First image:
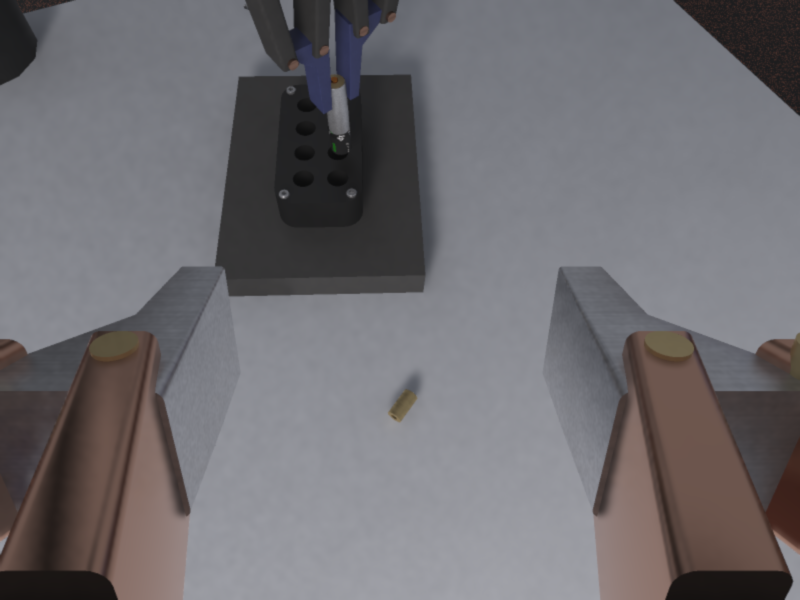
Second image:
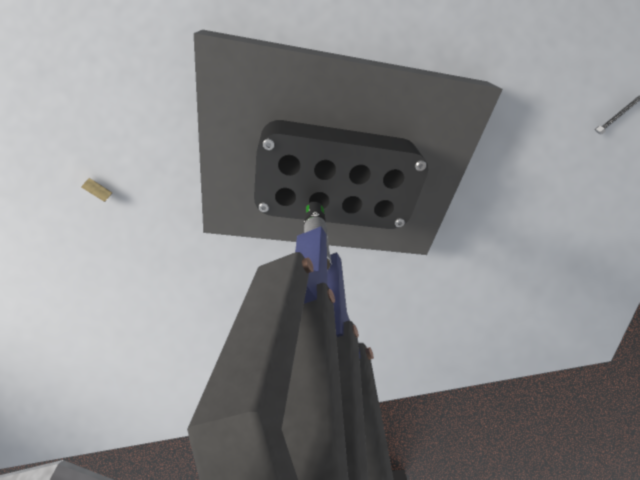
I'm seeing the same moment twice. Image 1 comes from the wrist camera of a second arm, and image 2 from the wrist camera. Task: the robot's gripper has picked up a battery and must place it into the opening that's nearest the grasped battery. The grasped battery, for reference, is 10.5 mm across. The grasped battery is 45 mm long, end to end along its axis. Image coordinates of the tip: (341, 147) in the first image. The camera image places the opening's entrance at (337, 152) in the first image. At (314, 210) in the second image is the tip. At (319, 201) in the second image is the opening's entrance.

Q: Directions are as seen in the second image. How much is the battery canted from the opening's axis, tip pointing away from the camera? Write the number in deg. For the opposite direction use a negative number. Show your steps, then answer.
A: If it were straight, the battery would be seen about 32° from end-on
It's seen about 31° from end-on
Its tail end leans 32 - 31 = 1° closer to the camera, so its tip points farther from the camera
Answer: 1

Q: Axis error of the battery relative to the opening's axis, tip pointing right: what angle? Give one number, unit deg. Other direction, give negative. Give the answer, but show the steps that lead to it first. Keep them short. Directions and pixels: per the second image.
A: Tip at (314, 210)
10 mm back along its center line: (314, 220)
If it were straight, that would be at (314, 221)
The difference has a component of 0.1 px right
At about 2.02 px/mm, that's 0.1 / 2.02 = 0.0 mm
Its tail end leans asin(0.0 / 10) = 0° that way
Answer: 0

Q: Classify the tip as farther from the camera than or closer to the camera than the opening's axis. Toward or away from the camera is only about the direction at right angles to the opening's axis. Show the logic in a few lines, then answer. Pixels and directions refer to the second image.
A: The second image: tip at (314, 210), opening at (319, 201)
The first image: tip at (341, 147), opening at (337, 152)
Let g be the gap along the axis, d the offset away from the second image's camera, and s the offset to the right in the second image
s ≈ -3.1 mm
In the second image it looks 4.5 mm out along the axis: 0.5 g + 0.86 d + 0.01 s = 4.5
In the first image it looks 2.2 mm out along the axis: 0.68 g + 0.12 d + 0.72 s = 2.2
Solving: g = 6.2 mm, d = 1.6 mm
Answer: Farther
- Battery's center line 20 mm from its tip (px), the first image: (338, 119)
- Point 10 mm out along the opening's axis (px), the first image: (336, 139)
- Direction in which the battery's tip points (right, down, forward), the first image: [0.01, 0.49, 0.87]
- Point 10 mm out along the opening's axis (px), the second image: (320, 211)
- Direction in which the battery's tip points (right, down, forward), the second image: [-0.06, -0.58, 0.81]
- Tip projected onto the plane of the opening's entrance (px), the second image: (313, 204)
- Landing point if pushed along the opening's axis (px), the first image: (342, 156)

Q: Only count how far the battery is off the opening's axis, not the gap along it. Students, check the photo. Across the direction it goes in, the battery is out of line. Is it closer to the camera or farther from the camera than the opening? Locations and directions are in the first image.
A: Closer

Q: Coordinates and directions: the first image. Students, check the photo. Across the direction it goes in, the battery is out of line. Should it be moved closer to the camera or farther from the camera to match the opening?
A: Farther

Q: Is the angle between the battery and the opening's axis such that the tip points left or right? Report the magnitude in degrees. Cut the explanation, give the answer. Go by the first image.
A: 1° right

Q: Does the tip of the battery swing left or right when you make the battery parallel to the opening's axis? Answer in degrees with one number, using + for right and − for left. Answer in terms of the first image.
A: -1
